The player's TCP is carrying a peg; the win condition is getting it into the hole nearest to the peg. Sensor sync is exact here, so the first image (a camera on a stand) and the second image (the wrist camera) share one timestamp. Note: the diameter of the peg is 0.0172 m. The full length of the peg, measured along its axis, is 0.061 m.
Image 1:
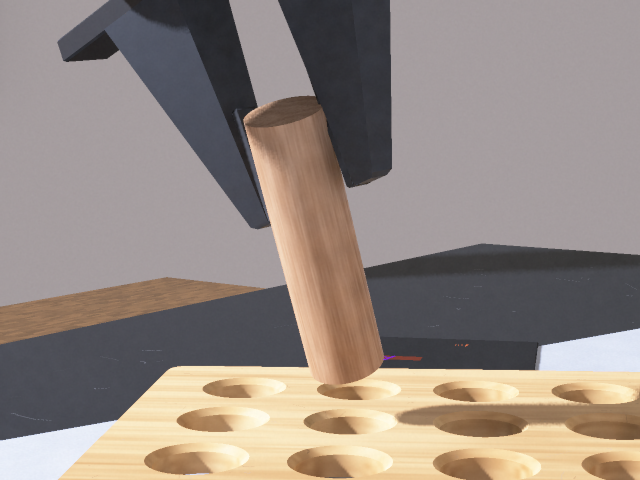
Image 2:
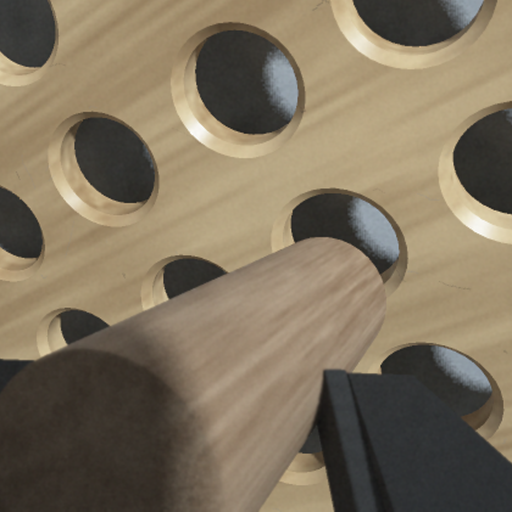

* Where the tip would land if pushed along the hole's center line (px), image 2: (343, 251)
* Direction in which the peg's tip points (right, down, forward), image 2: [0.37, 0.01, 0.93]
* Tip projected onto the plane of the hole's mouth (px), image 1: (347, 420)
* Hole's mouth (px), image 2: (337, 250)
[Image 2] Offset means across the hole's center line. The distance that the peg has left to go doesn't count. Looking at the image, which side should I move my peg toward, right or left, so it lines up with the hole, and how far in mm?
Left, 0.9 mm
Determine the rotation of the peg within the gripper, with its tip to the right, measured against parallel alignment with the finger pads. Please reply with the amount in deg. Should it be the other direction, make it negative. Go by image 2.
+22
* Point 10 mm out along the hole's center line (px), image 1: (350, 378)
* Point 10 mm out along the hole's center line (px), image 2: (322, 284)
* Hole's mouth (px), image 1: (350, 421)
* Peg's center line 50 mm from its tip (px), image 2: (173, 424)
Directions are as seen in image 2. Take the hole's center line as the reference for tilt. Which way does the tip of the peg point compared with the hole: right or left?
Right
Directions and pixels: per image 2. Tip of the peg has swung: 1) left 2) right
2
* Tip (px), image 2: (324, 298)
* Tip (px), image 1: (346, 363)
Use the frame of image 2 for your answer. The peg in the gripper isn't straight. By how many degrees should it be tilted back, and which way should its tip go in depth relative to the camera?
20°, tip toward the camera
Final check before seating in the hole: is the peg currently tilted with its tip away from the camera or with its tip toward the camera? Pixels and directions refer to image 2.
It is tilted with its tip 20° away from the camera.
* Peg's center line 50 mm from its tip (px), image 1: (296, 162)
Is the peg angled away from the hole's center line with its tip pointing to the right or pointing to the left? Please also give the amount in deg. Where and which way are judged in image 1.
Right, 12 deg
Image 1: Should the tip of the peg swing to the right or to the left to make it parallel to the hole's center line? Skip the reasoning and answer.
Left
